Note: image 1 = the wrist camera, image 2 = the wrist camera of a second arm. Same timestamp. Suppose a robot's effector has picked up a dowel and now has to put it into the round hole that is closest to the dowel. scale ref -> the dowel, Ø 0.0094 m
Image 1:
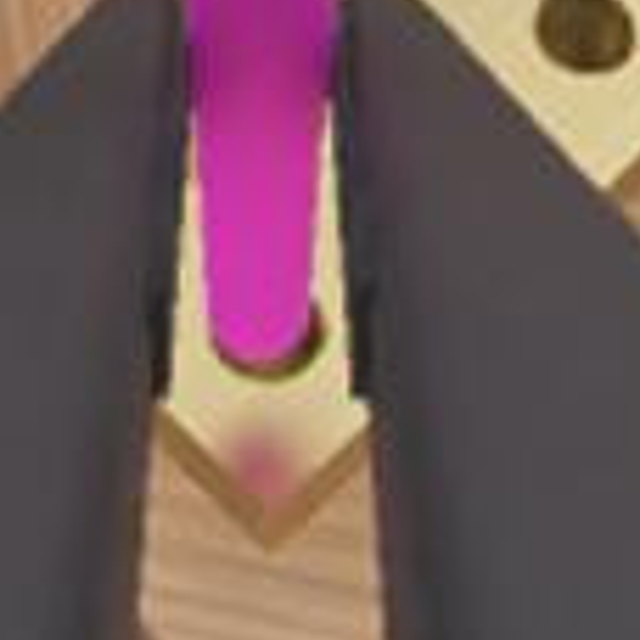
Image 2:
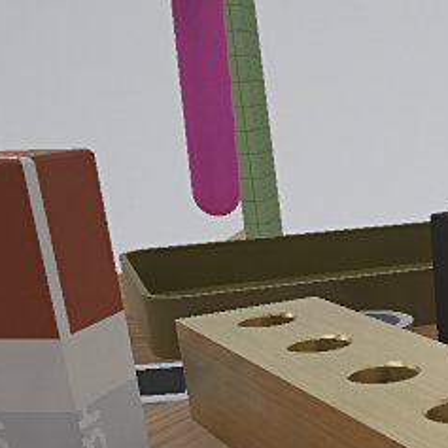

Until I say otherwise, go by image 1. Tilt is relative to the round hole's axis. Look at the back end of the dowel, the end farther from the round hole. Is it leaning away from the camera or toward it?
Away

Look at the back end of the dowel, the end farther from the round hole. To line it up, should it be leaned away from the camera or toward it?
Toward it

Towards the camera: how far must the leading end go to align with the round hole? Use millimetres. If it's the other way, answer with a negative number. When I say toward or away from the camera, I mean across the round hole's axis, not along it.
-7.5

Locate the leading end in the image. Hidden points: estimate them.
(257, 325)

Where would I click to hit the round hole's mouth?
(267, 324)

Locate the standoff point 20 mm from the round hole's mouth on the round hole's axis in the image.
(268, 254)

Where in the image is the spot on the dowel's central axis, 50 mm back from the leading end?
(260, 40)

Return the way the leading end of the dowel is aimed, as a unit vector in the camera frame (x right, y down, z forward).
[-0.01, 0.53, 0.85]

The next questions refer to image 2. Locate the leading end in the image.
(218, 215)

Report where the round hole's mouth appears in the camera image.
(265, 319)

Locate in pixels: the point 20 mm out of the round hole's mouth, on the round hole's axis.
(252, 222)

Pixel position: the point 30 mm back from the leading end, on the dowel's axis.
(202, 56)

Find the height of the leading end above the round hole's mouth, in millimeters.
21.3 mm

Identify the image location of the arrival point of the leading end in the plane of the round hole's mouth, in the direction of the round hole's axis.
(233, 318)

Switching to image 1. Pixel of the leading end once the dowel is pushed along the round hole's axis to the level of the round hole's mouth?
(257, 393)
